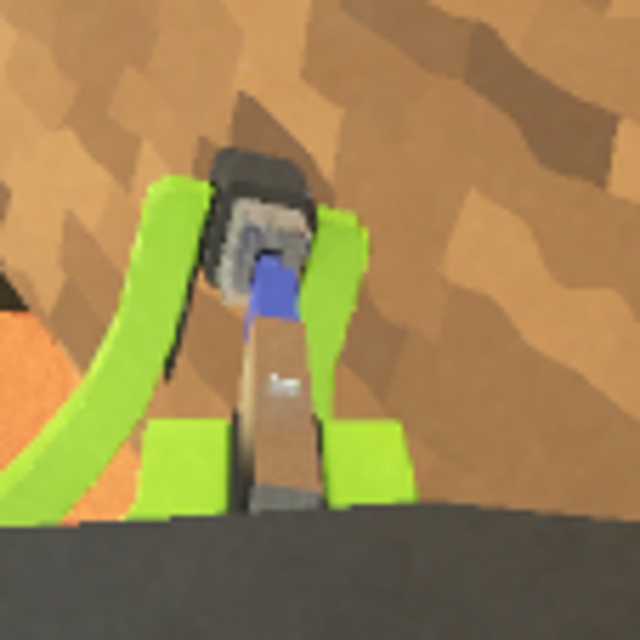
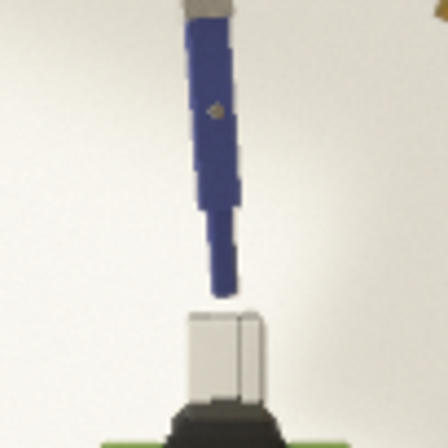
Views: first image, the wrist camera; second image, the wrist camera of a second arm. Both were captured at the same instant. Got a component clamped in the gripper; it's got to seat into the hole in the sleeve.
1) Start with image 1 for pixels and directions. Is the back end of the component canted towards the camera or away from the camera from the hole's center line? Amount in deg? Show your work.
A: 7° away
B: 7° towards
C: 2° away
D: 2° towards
Tip at (268, 276)
50 mm back along its center line: (276, 454)
If it were straight, that would be at (319, 464)
The difference has a component of 20.2 px towards the camera
At about 12.19 px/mm, that's 20.2 / 12.19 = 1.7 mm
Its back end leans asin(1.7 / 50) = 2° that way, so its tip points away from the camera
Final answer: D
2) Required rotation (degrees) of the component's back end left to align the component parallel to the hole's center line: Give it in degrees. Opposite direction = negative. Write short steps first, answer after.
Tip at (268, 276)
50 mm back along its center line: (276, 454)
If it were straight, that would be at (319, 464)
The difference has a component of 39.2 px left
At about 13.15 px/mm, that's 39.2 / 13.15 = 3.0 mm
Its back end leans asin(3.0 / 50) = 3° that way, so its tip points right
Final answer: -3
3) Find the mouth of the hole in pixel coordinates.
(267, 270)
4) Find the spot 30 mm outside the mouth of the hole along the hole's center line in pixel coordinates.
(293, 368)
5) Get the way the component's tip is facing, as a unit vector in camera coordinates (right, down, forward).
[0.02, -0.27, 0.96]
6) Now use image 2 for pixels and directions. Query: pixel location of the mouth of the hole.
(225, 315)
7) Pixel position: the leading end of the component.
(225, 295)
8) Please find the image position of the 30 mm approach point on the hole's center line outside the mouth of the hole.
(224, 0)
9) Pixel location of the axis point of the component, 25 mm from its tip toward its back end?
(207, 34)
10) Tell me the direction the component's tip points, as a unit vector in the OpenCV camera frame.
[0.08, 0.99, 0.13]
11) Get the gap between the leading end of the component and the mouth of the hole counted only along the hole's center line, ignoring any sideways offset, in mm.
2.0 mm
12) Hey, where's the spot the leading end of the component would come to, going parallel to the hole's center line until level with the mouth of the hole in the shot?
(225, 315)
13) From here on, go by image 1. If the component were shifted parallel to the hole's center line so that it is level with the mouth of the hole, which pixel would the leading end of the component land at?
(267, 270)
